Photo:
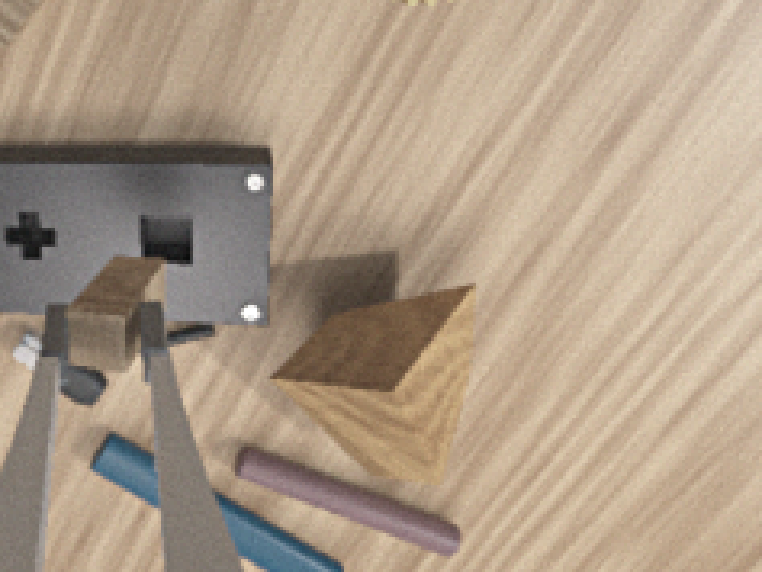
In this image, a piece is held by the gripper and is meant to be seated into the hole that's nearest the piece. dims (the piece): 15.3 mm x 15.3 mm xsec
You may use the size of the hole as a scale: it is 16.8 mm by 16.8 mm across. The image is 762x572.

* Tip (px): [140, 281]
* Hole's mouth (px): [166, 240]
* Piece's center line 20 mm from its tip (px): [120, 308]
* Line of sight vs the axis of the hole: 23°
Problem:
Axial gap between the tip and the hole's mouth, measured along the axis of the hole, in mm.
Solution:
Hard to tell from this far: about 23 to 51 mm. A closer look would help.
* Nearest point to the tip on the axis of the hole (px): [158, 283]
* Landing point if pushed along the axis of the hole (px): [150, 238]
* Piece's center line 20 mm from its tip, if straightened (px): [132, 314]
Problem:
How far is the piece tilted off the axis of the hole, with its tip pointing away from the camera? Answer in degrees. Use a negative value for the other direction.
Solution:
2
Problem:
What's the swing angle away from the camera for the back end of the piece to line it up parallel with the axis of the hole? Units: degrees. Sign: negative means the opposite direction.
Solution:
2
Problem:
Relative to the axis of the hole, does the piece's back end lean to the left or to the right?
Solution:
Left
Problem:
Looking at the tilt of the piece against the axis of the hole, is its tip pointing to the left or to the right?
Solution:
Right
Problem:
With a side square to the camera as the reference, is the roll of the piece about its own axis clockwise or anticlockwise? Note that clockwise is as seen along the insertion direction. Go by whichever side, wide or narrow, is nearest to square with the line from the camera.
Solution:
Anticlockwise
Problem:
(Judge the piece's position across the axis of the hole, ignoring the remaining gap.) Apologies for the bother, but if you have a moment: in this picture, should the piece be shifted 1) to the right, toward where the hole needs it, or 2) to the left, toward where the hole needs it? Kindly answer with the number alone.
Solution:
1
